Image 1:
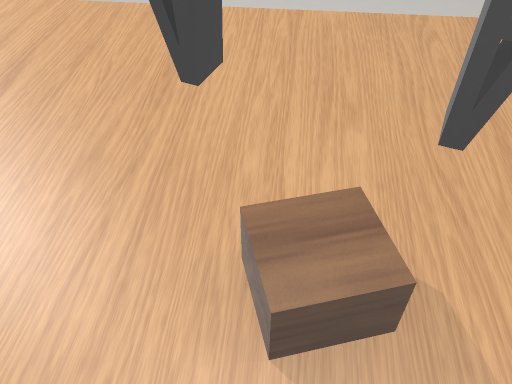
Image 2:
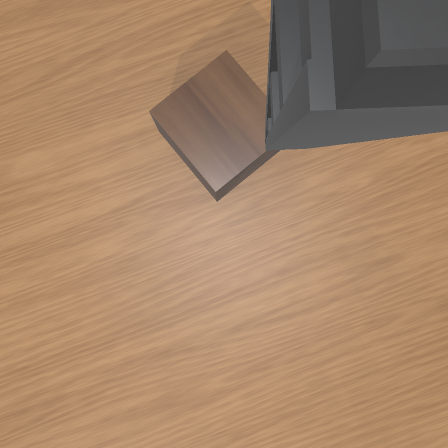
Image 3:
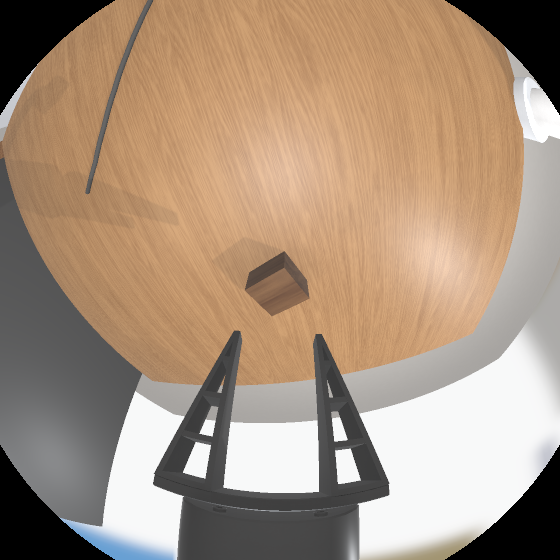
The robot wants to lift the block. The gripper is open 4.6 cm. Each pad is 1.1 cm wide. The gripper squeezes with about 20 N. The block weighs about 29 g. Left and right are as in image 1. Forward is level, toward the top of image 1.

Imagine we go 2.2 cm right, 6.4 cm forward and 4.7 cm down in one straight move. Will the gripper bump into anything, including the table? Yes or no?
No
